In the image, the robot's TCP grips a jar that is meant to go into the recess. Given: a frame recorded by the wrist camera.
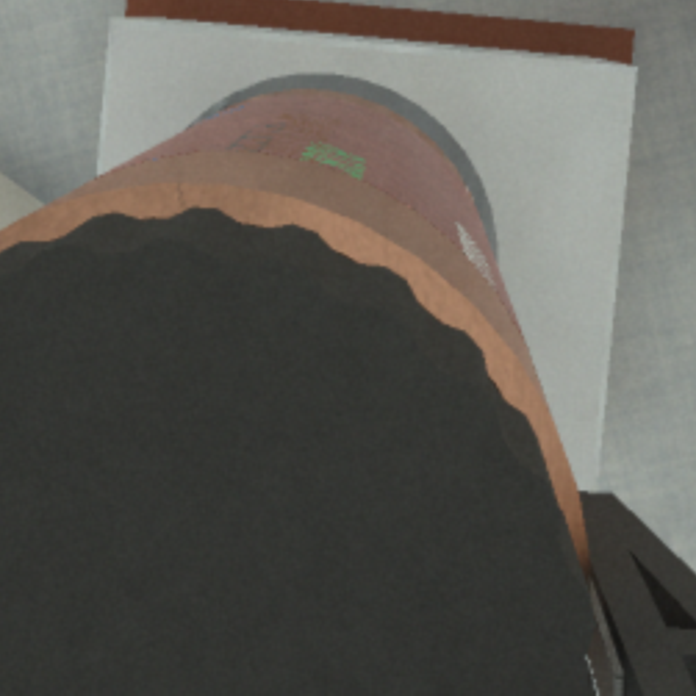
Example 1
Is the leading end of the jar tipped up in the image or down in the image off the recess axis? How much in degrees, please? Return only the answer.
0°
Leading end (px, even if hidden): (308,265)
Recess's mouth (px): (315,253)
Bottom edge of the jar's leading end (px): (308,428)
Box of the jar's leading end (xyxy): [146, 101, 473, 428]
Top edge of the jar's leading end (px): (308,101)
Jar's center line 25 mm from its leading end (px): (294,301)
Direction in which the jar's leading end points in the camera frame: [0.06, -0.02, 1.00]
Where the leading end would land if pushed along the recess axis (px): (312,253)
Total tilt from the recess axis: 0°
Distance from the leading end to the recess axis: 0.5 mm
